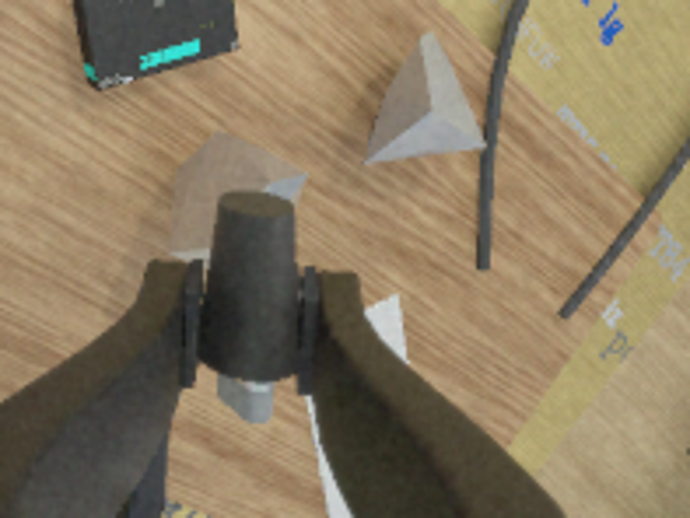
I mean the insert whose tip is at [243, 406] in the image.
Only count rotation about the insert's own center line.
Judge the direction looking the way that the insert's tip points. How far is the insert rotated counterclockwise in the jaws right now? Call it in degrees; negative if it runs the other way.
+31

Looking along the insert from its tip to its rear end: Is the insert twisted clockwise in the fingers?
yes

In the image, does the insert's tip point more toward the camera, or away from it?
away
